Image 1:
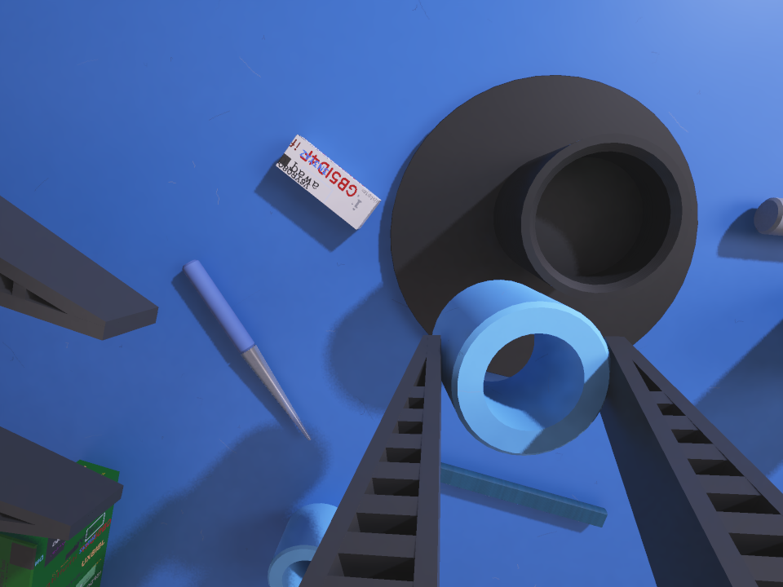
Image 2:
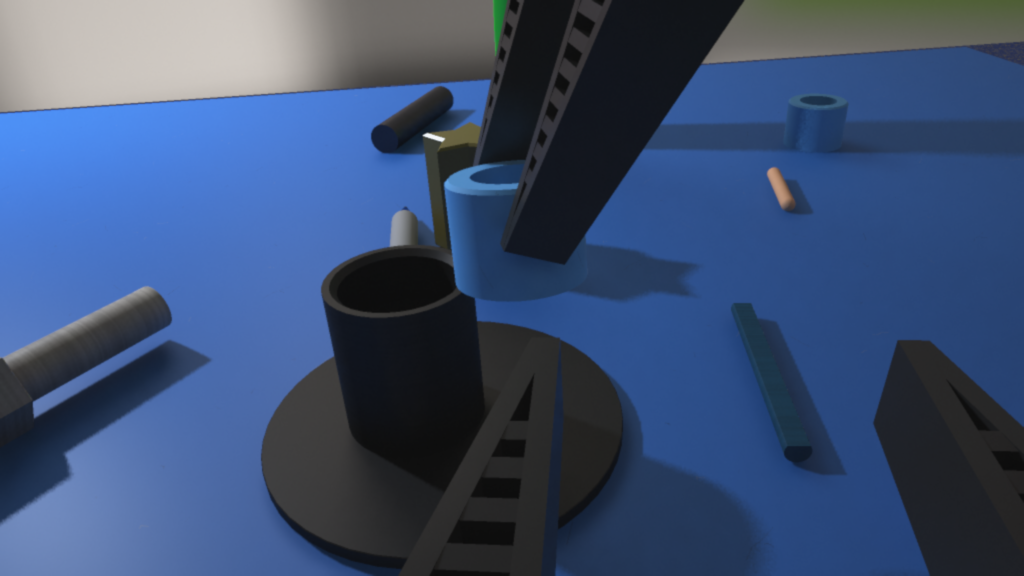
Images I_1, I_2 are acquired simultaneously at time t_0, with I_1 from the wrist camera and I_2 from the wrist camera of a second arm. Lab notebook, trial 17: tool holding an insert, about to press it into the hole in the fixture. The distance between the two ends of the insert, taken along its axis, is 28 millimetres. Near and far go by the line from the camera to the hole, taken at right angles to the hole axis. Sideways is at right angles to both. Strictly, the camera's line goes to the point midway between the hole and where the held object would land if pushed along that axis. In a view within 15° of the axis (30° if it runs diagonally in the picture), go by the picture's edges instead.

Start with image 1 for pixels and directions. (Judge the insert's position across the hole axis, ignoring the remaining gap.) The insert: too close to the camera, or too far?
Too close
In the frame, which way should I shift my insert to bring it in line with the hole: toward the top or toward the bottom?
top
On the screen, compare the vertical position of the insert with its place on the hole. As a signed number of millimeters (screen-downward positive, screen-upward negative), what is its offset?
+43.7 mm
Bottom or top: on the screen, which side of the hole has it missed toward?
bottom
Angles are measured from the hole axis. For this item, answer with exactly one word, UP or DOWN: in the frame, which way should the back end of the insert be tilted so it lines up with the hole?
DOWN
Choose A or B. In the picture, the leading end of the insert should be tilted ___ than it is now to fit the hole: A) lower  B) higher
B
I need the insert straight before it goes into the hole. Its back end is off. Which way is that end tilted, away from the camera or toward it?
Away from the camera.
